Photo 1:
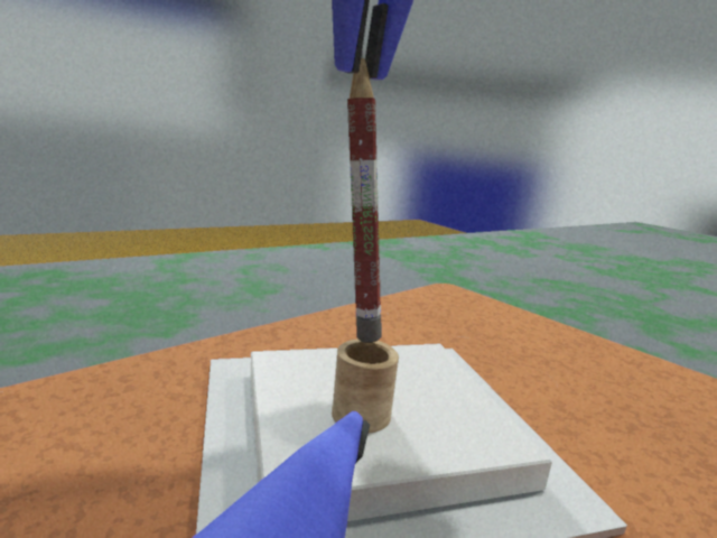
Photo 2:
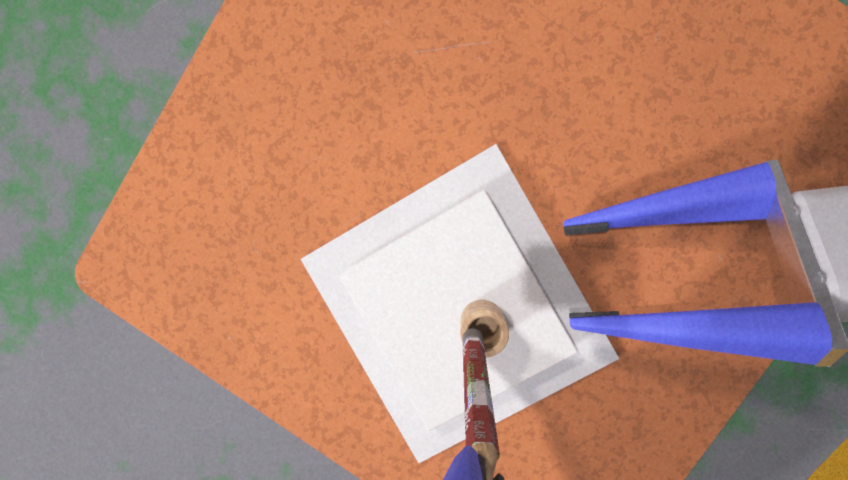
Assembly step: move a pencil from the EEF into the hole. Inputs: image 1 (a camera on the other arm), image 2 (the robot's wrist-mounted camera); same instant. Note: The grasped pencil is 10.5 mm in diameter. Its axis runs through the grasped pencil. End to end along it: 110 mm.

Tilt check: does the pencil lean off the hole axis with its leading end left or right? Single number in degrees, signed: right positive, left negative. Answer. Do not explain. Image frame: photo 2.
-1
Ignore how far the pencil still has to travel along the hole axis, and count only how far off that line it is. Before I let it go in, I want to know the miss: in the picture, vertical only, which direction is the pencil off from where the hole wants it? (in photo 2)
Down
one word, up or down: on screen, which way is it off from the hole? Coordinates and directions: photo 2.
down
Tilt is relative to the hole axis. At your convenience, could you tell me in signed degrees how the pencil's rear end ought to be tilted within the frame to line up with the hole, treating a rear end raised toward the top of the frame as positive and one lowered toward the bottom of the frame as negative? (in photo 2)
+7°
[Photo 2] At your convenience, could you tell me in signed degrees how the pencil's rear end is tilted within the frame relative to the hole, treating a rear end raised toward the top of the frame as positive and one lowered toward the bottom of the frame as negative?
-7°
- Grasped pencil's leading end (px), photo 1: (369, 338)
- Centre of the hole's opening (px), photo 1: (368, 352)
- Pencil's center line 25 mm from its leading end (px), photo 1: (367, 280)
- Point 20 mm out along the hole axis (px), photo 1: (373, 305)
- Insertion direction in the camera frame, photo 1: [-0.10, 0.96, 0.27]
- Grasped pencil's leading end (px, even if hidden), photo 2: (472, 337)
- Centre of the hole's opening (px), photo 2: (484, 333)
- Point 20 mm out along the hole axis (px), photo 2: (486, 344)
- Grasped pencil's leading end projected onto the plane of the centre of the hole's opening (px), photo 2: (472, 336)
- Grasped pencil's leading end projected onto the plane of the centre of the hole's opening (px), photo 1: (368, 345)
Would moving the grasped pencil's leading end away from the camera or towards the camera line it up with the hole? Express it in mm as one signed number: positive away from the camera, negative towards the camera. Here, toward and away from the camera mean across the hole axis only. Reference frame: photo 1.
-6.3
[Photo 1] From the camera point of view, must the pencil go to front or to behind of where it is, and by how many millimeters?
To front, 6.3 mm
